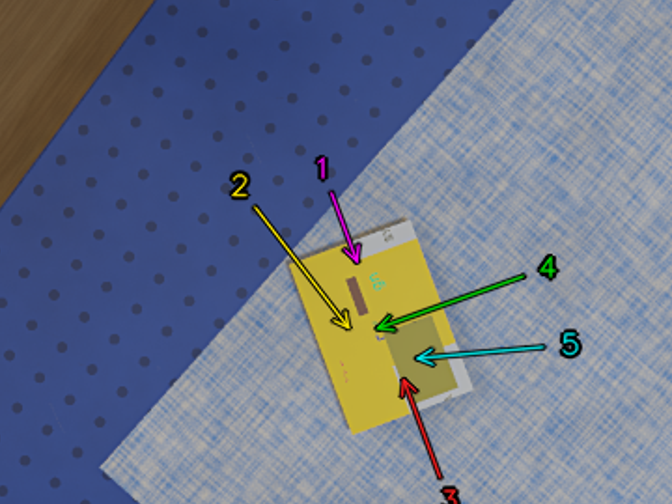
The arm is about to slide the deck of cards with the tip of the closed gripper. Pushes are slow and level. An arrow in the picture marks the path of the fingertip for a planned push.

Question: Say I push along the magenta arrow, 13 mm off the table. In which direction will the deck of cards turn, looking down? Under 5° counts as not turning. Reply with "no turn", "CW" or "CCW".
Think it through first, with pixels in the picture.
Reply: The push goes from (331, 192) to (356, 261).
In the picture, it goes mostly down.
The center of mass is at (382, 326).
The push's line passes through the center of mass.
Pushing down, through the center of mass, slides it with almost no turn.
Answer: no turn
